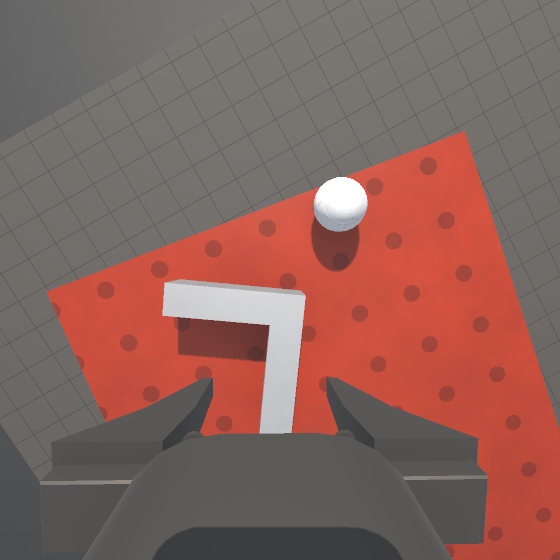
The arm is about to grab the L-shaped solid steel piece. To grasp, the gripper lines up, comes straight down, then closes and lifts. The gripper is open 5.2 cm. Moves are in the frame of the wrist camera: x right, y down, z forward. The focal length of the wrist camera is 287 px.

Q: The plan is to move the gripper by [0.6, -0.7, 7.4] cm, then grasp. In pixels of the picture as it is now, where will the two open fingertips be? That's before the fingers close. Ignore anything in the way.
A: [246, 338] and [318, 338]

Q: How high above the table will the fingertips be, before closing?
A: 1.3 cm

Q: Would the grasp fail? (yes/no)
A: no
